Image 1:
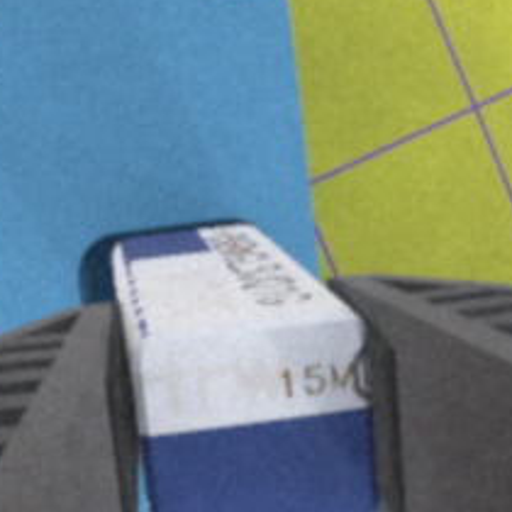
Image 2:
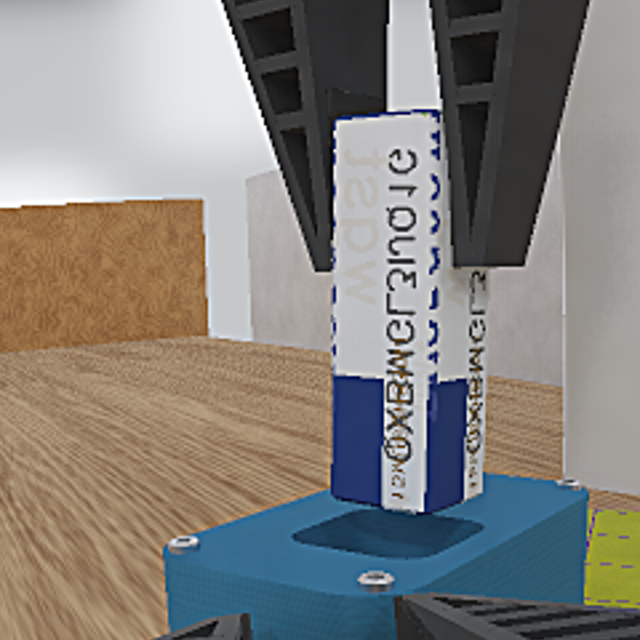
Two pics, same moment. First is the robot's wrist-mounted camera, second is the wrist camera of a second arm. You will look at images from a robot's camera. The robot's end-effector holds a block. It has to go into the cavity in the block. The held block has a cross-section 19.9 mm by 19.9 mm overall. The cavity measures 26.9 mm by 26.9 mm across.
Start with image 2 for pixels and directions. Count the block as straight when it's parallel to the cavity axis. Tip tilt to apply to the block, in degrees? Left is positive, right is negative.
-2°
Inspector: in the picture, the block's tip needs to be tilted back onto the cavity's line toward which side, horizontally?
Right
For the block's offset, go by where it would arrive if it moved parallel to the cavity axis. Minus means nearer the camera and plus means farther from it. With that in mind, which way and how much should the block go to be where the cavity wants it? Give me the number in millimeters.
-1.9 mm
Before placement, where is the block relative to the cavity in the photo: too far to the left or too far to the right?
It's too far to the right.
